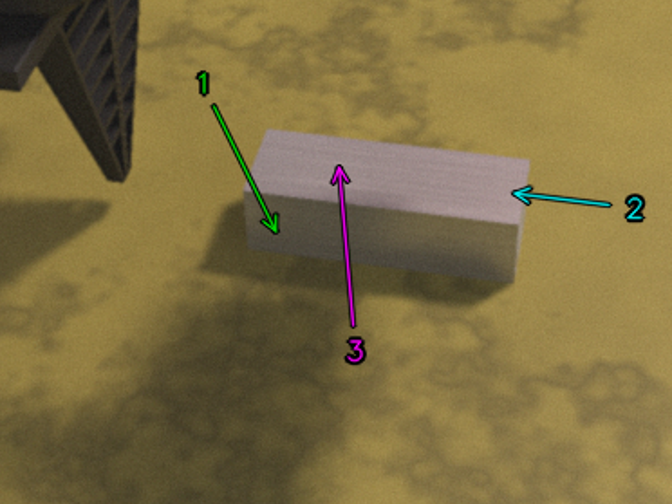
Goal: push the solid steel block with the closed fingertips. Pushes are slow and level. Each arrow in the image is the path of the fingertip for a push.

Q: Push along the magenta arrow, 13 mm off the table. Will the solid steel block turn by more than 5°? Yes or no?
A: Yes
